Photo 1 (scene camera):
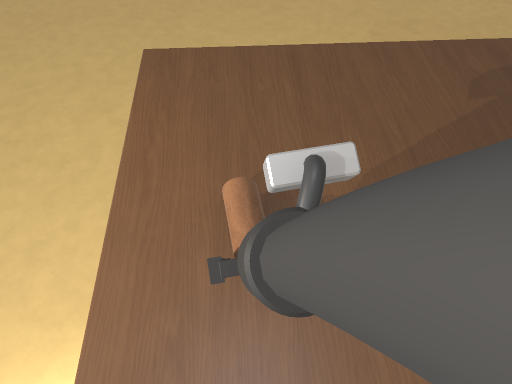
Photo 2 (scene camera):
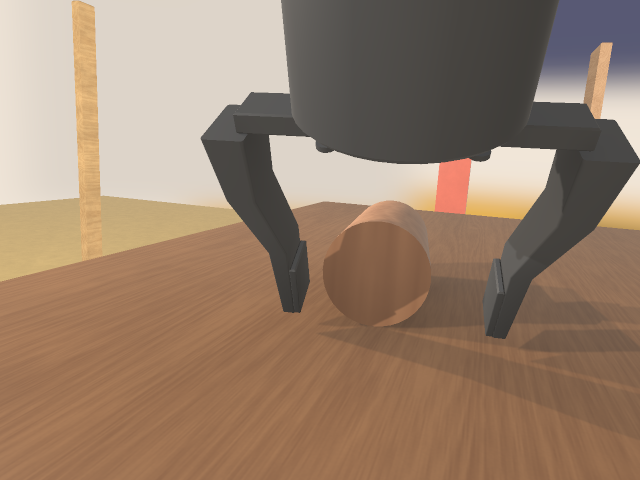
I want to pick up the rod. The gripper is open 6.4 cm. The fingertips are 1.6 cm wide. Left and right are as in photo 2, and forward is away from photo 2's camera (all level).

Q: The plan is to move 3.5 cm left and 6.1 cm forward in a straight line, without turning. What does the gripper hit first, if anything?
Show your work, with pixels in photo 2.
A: Path of the gripper's tip: (391, 307) to (301, 262)
Height above the table: 1.0 cm to 1.0 cm
After 2.9 cm, a finger hits the rod at (429, 268).
Answer: The rod
